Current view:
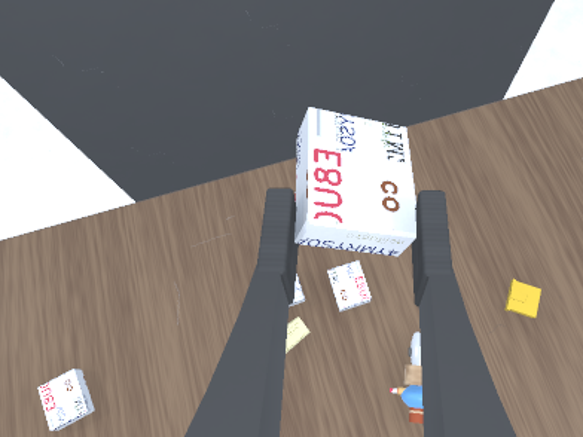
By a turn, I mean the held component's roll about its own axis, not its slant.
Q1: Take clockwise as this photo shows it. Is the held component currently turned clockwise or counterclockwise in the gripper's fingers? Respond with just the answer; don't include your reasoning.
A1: Clockwise
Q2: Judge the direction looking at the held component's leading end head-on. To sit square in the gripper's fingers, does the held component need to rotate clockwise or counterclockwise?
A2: Clockwise
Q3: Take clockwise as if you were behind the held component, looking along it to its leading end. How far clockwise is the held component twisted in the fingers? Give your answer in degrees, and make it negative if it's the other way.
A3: 19
